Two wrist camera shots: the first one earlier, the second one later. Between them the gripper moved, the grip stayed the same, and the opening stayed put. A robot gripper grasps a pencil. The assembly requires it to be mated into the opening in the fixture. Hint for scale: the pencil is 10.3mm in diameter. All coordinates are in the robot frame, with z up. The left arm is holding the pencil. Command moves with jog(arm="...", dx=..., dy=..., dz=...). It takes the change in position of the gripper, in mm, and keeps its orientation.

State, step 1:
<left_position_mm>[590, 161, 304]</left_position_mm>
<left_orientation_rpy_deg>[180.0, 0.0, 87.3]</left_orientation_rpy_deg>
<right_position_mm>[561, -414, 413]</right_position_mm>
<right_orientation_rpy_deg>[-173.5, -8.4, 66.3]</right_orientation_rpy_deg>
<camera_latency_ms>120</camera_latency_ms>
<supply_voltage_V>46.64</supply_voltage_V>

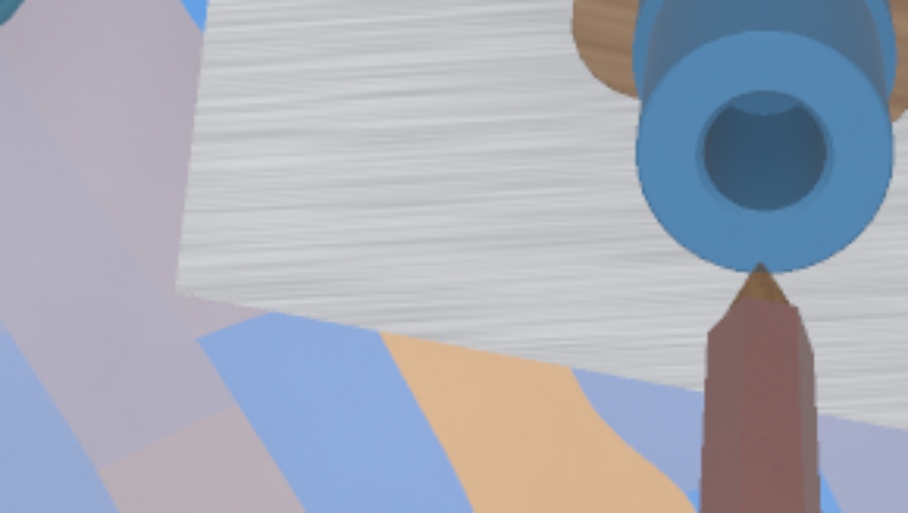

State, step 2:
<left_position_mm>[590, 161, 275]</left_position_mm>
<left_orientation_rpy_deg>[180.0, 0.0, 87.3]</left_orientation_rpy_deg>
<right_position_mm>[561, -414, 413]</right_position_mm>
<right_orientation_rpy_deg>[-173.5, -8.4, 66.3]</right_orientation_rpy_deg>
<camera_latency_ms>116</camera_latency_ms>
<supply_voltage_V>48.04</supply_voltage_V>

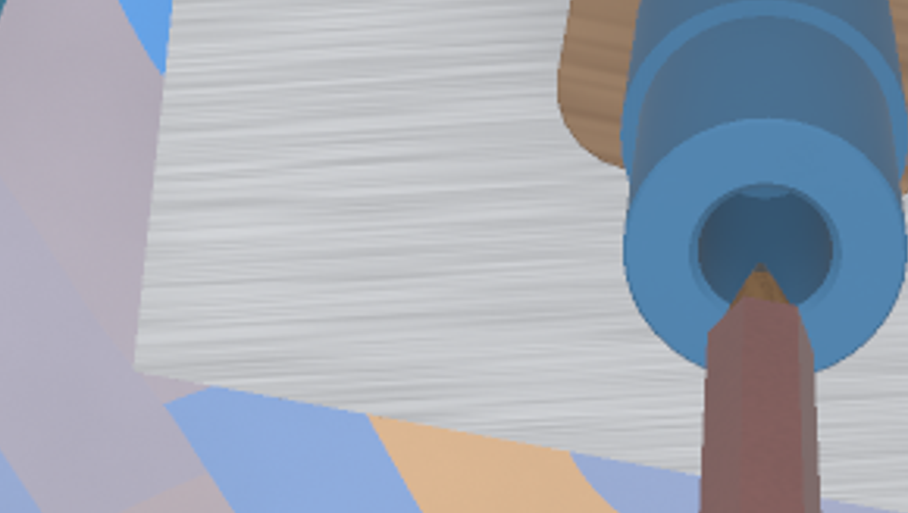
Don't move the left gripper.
jog(arm="left", dx=0, dy=0, dz=0)

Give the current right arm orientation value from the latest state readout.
[-173.5, -8.4, 66.3]
